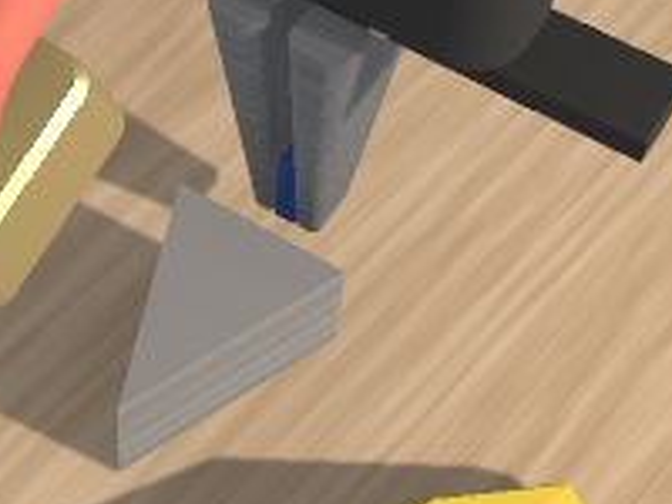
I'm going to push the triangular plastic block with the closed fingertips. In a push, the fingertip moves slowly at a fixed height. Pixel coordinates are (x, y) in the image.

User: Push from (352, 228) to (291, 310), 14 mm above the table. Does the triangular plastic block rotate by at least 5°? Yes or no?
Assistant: Yes
